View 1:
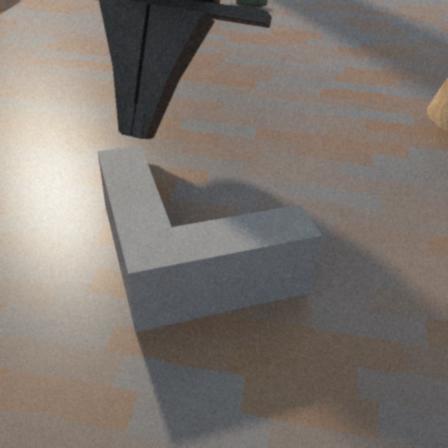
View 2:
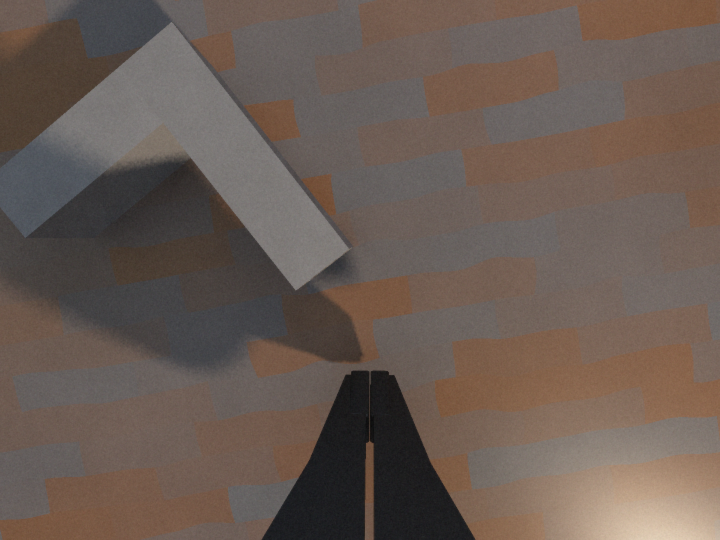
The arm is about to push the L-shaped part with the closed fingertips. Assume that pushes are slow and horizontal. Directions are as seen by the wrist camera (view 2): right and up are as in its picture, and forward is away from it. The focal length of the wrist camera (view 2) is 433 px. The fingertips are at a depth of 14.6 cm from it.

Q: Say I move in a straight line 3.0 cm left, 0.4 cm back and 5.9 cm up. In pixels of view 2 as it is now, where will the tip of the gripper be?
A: (279, 207)

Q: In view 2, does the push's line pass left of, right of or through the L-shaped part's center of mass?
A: Right of it

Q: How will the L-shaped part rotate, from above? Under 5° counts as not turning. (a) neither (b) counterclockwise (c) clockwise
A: b
